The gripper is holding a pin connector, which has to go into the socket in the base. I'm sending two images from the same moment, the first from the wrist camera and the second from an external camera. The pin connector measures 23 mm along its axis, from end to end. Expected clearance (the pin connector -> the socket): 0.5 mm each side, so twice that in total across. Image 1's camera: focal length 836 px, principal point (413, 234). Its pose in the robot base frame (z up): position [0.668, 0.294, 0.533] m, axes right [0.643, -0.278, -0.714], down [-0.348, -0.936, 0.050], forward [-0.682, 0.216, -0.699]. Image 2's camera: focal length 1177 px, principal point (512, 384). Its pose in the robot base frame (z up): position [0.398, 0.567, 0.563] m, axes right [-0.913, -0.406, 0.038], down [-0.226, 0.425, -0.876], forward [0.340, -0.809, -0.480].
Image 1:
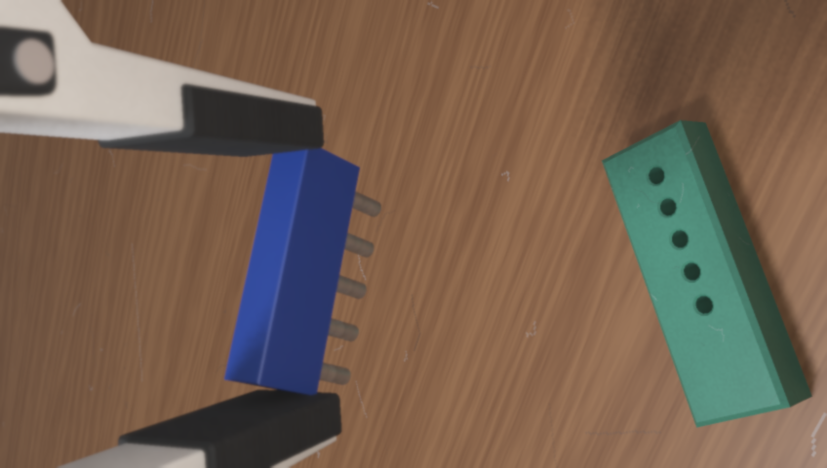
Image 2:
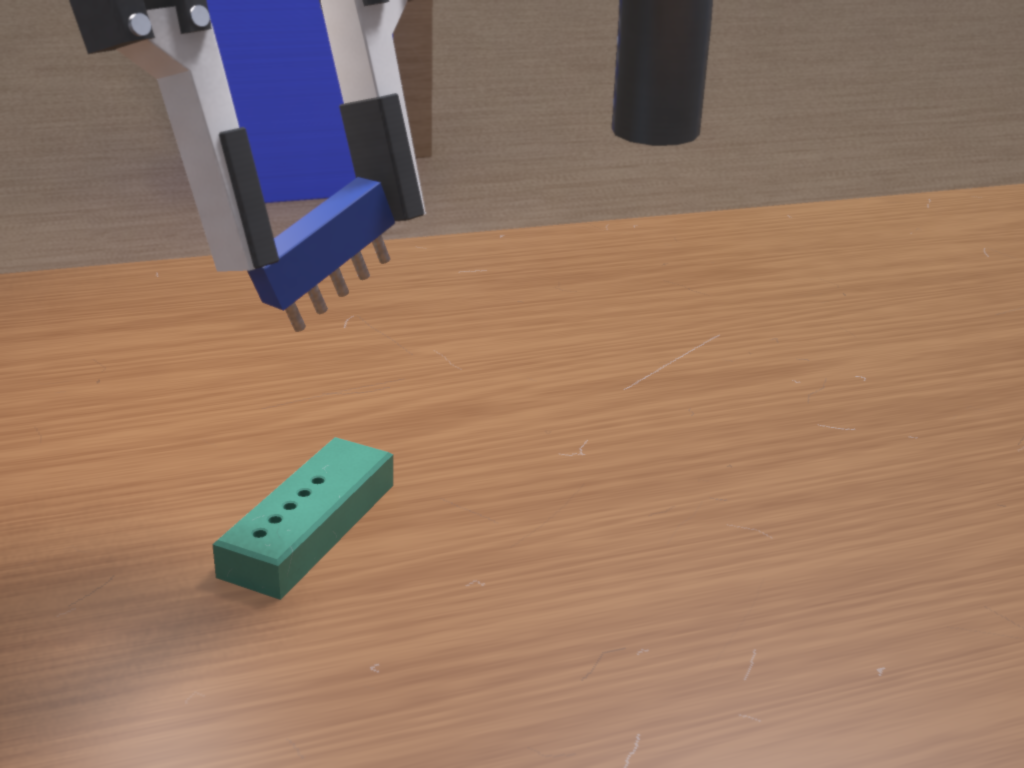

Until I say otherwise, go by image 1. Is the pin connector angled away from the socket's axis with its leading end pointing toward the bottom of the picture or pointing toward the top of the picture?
Down
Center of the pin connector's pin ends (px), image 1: (360, 290)
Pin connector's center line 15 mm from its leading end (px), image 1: (302, 271)
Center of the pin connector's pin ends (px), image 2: (343, 293)
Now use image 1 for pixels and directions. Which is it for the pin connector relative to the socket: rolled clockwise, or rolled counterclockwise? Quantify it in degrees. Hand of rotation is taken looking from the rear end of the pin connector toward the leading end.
19° clockwise
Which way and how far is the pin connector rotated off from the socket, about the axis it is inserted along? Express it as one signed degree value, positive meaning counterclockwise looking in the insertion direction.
-19°
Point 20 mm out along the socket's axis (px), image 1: (633, 244)
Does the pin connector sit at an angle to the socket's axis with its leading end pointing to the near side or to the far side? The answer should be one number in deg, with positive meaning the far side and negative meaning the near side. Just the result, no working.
7
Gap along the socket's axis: 7.77 cm
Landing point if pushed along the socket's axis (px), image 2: (351, 530)
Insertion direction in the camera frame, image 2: [-0.04, 0.88, 0.48]
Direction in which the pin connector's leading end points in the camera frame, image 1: [0.63, 0.28, 0.73]
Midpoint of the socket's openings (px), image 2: (289, 505)
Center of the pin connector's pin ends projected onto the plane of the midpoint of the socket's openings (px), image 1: (594, 260)
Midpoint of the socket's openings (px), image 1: (678, 239)
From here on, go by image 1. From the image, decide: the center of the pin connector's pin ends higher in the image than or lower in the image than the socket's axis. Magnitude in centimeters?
0.27 cm lower
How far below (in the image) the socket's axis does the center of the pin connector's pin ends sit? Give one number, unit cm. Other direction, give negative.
0.27
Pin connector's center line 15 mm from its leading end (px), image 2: (324, 247)
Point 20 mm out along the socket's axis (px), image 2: (286, 450)
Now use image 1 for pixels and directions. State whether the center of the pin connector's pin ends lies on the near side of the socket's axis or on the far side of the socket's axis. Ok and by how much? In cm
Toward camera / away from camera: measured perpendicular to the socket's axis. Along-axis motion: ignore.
2.36 cm to the far side
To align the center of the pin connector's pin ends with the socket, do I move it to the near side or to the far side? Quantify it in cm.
2.36 cm to the near side
